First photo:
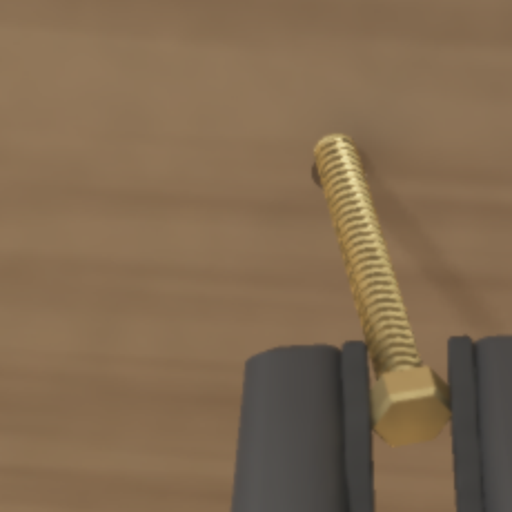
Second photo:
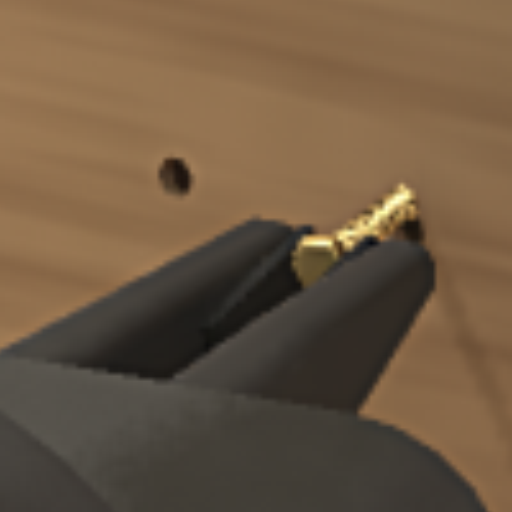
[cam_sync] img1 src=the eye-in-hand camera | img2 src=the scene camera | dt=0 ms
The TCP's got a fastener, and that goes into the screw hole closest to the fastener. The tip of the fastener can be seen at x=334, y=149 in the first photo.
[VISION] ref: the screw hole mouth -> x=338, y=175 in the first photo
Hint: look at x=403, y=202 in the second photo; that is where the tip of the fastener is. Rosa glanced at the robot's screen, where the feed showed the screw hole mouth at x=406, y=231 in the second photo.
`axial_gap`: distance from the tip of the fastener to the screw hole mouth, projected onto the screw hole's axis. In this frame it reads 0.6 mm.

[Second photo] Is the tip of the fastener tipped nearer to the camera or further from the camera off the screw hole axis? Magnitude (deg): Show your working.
Tip at x=403, y=202
20 mm back along its center line: x=334, y=253
If it were straight, that would be at x=269, y=243
The difference has a component of 50.9 px nearer to the camera
At about 8.57 px/mm, that's 50.9 / 8.57 = 5.9 mm
Its rear end leans asin(5.9 / 20) = 17° that way, so its tip points further from the camera
Answer: further, 17°
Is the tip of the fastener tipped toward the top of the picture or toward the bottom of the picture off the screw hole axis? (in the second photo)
up
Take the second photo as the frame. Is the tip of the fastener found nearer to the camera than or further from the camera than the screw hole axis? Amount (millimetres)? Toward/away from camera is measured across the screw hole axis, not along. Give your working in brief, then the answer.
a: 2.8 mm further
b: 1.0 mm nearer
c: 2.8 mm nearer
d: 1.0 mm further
The second photo: tip at x=403, y=202, screw hole at x=406, y=231
The first photo: tip at x=334, y=149, screw hole at x=338, y=175
Let g be the gap along the axis, d the offset away from the second photo's camera, and s the offset downward in the second photo
s ≈ -2.6 mm
In the second photo it looks -0.5 mm out along the axis: 0.63 g + 0.78 d = -0.5
In the first photo it looks -0.7 mm across the axis (right is positive): -0.81 d + 0.59 s = -0.7
Solving: g = 0.5 mm, d = -1.0 mm
Answer: b
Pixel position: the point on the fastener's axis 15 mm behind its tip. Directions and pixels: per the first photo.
x=379, y=302
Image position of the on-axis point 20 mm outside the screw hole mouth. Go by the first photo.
x=291, y=389
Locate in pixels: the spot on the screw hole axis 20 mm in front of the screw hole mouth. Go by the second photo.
x=273, y=272
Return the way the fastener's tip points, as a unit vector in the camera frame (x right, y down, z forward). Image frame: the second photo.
[0.21, -0.37, 0.91]
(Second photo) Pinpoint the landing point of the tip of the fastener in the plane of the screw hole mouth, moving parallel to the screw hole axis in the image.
x=407, y=201
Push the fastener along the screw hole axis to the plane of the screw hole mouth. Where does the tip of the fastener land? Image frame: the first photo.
x=335, y=143
